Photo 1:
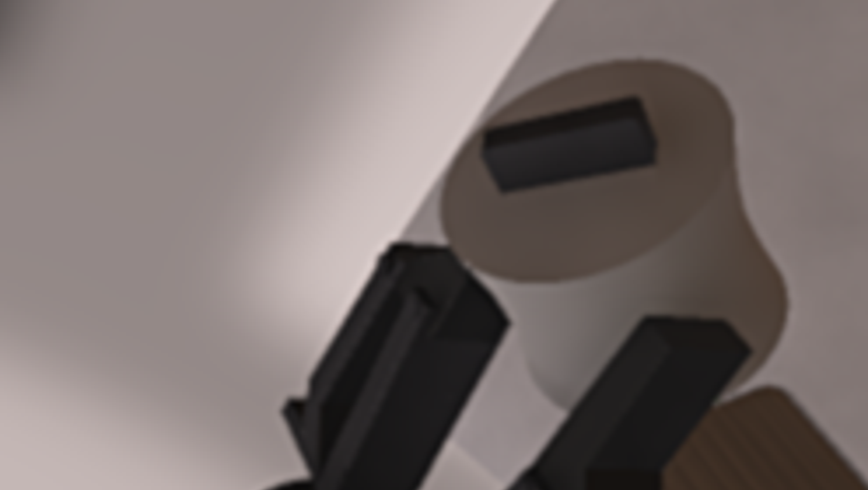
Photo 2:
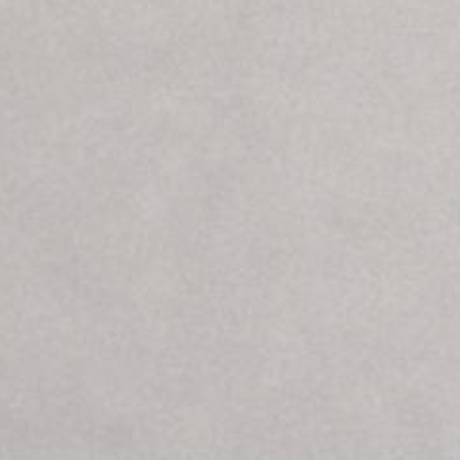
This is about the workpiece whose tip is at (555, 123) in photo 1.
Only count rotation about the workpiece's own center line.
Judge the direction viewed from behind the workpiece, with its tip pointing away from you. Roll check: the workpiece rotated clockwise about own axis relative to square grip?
No
